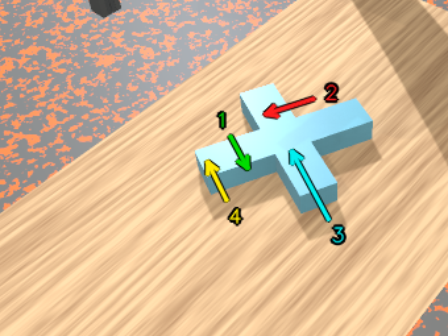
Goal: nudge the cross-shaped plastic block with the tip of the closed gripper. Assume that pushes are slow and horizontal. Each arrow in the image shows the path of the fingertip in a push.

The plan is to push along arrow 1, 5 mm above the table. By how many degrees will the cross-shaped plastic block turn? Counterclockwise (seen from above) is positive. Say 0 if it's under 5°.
20

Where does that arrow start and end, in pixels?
From (230, 136) to (247, 168)
